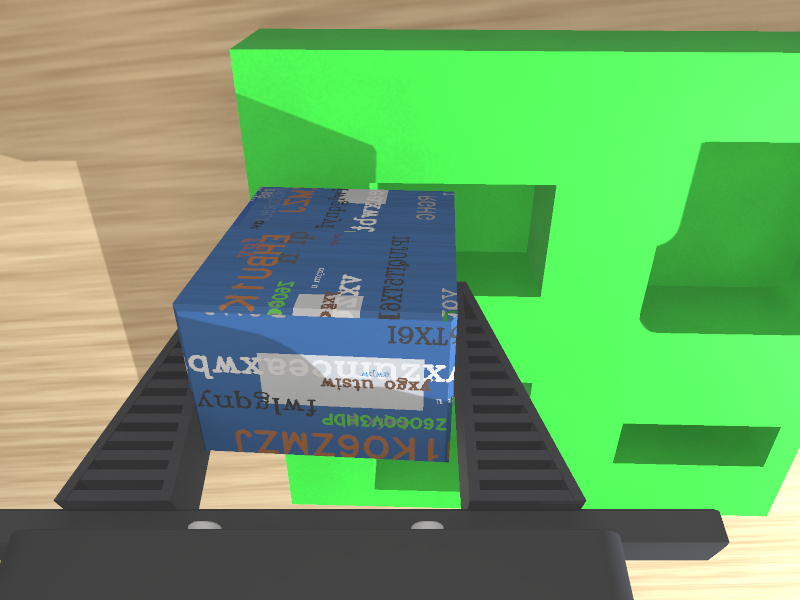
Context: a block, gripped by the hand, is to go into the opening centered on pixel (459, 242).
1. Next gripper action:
Swing the block's tail end 2° right, pivoting on its leading end. Shift the block 25.8 mm right and 1.9 mm to the far side. Then slide it straight in.
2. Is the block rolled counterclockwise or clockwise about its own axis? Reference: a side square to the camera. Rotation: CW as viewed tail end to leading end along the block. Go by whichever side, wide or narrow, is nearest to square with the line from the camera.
counterclockwise
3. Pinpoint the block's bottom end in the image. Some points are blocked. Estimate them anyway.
(359, 248)
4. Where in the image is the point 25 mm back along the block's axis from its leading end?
(345, 298)
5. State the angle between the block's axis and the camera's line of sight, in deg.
27
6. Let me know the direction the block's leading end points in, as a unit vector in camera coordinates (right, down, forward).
[0.07, -0.50, 0.86]
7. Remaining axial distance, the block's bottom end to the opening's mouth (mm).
9.2 mm
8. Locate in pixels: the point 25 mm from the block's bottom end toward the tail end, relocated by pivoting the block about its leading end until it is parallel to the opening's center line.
(349, 301)
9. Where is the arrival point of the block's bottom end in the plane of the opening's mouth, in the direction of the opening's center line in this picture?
(362, 232)
